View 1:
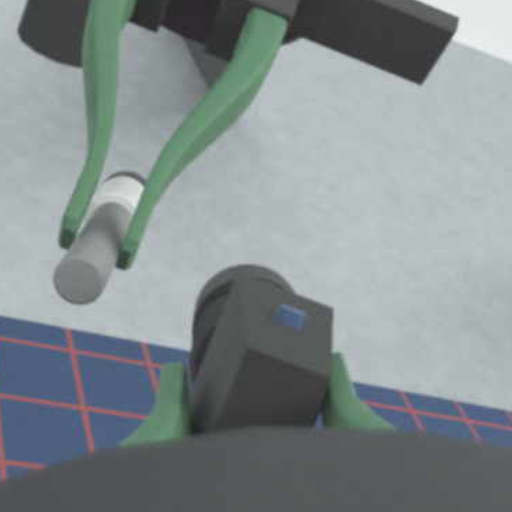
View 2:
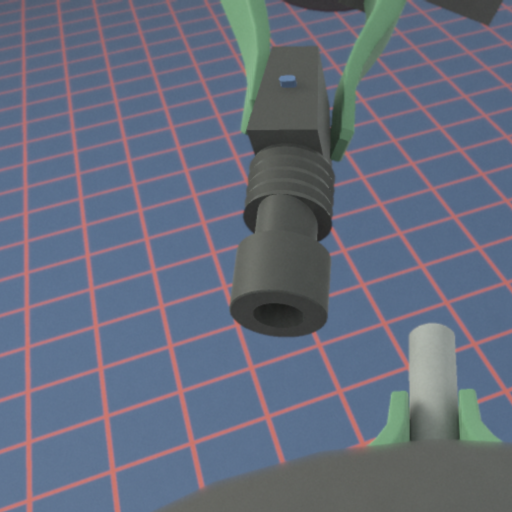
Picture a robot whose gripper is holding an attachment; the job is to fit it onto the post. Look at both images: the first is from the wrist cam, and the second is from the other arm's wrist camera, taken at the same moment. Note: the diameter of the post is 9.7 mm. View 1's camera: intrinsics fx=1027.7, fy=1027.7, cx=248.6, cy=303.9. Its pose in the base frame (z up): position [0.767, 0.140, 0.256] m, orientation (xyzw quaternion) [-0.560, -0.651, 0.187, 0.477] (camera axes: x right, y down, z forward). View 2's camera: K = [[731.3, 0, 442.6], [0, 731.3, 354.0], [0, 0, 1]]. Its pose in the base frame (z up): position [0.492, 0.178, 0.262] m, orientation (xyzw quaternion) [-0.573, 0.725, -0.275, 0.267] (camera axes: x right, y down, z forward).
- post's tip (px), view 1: (78, 281)
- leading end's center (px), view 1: (247, 316)
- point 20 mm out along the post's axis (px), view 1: (61, 311)
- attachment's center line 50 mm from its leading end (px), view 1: (256, 392)
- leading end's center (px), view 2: (278, 315)
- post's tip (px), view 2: (431, 333)
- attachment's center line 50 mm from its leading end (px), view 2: (296, 130)
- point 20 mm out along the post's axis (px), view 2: (429, 258)
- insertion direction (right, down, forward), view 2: [0.03, 0.86, -0.51]
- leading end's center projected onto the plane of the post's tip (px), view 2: (278, 324)
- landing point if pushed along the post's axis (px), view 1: (247, 313)
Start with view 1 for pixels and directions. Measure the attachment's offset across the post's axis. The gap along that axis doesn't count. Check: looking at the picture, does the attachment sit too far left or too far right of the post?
Too far right
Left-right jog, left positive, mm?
31.9 mm
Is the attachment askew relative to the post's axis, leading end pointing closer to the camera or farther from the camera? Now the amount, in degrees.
farther, 5 degrees
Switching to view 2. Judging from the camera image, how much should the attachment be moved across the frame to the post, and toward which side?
31.8 mm toward the right
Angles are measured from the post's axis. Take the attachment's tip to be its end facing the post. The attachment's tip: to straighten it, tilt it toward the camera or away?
Toward, by 5°.
